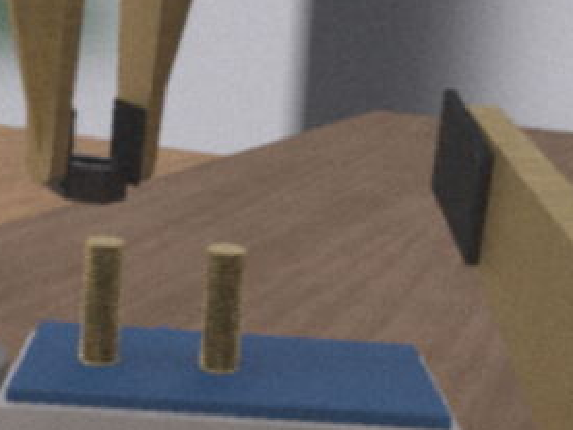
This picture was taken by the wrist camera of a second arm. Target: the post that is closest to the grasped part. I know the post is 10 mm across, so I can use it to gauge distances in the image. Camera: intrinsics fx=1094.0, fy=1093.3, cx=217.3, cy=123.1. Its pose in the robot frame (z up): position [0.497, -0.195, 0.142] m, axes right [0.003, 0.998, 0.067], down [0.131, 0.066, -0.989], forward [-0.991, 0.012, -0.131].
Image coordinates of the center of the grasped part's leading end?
x=87, y=195
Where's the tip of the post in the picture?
x=105, y=240
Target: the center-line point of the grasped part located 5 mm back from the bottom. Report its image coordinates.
x=89, y=175
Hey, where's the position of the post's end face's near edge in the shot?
x=105, y=245
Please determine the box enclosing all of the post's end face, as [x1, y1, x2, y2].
[85, 235, 125, 245]
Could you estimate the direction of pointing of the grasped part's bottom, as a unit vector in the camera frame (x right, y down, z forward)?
[-0.13, 0.98, 0.13]
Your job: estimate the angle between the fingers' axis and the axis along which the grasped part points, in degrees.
3
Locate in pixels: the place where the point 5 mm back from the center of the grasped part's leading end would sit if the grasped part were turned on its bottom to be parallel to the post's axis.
x=88, y=175
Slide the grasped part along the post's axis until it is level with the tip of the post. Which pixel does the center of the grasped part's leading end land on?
x=84, y=240
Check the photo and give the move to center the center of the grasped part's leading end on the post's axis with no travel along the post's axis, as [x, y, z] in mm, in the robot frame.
[-1.5, 4.7, 0.0]
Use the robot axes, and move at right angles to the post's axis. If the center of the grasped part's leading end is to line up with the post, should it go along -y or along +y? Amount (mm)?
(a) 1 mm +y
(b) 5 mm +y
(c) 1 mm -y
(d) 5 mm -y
b
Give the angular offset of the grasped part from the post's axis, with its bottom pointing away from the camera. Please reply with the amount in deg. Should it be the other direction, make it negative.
0
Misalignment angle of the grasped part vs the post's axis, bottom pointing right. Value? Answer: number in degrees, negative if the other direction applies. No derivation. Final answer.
-4
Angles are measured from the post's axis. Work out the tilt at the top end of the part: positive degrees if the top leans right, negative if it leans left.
+4°
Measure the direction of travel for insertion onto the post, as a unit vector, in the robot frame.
[0.00, 0.00, -1.00]
